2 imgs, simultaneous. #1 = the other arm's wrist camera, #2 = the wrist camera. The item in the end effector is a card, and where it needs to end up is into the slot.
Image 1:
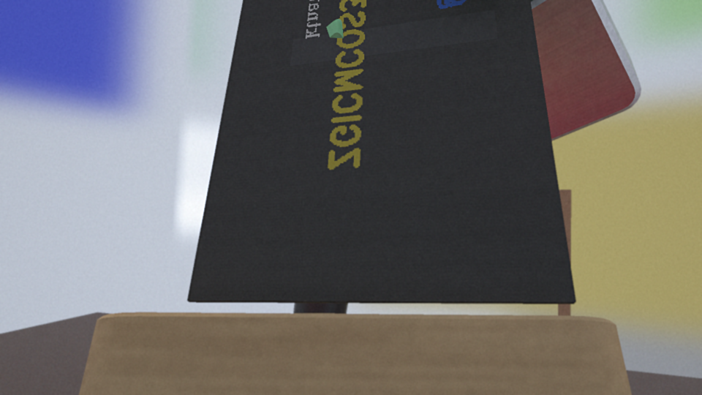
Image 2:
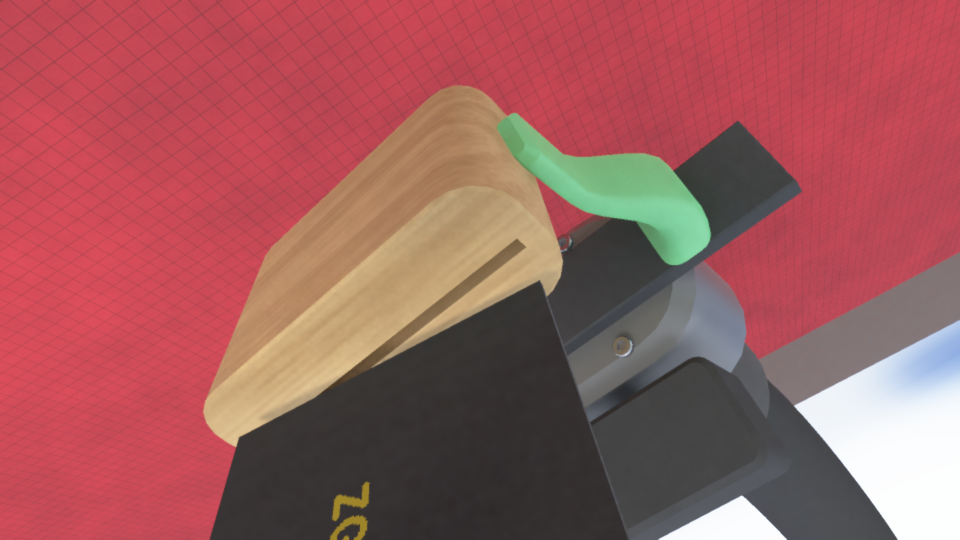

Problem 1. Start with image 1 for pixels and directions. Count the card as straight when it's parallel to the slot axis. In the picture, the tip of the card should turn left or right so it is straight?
right
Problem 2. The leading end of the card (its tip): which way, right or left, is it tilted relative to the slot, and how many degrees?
Left, 2°
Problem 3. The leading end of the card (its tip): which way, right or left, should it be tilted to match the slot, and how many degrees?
Right, 2°
